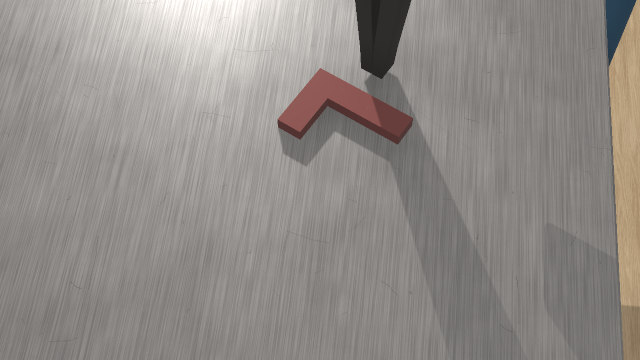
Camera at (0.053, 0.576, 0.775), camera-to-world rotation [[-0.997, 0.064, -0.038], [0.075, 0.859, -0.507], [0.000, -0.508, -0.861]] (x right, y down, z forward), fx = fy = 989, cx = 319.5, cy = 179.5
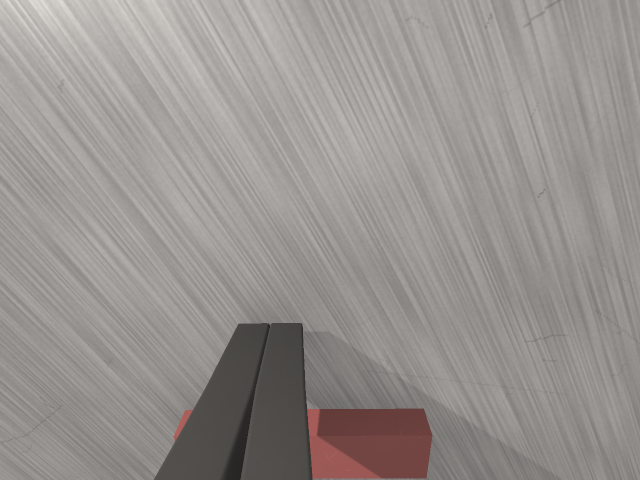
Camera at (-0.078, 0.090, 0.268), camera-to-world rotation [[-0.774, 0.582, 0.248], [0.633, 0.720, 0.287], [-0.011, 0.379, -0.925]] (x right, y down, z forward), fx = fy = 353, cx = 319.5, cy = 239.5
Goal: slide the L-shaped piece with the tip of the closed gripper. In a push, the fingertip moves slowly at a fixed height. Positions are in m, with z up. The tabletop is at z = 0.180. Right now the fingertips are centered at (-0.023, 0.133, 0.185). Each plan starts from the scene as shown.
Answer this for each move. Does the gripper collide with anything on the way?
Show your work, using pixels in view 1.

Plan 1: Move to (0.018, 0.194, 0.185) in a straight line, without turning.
Path of the gripper's tip: (377, 65) to (329, 137)
Height above the table: 0.005 m to 0.005 m
After 0.021 m, a finger hits the L-shaped piece at (368, 94).
Answer: Yes.

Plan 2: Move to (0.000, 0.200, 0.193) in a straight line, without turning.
Path of the gripper's tip: (377, 65) to (355, 136)
Height above the table: 0.005 m to 0.013 m
After 0.022 m, a finger hits the L-shaped piece at (365, 93).
Answer: Yes.

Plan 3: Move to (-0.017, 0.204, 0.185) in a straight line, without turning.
Path of the gripper's tip: (377, 65) to (379, 146)
Height above the table: 0.005 m to 0.005 m
After 0.025 m, a finger hits the L-shaped piece at (373, 97).
Answer: Yes.
